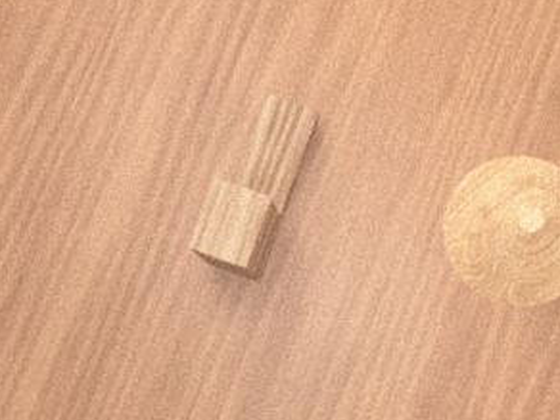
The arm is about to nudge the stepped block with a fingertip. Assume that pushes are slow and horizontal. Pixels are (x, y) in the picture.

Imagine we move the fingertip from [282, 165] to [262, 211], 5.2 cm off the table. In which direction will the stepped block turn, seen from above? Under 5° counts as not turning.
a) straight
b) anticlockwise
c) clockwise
c

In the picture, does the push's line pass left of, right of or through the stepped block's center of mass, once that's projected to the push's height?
Right of it

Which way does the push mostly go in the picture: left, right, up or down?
down
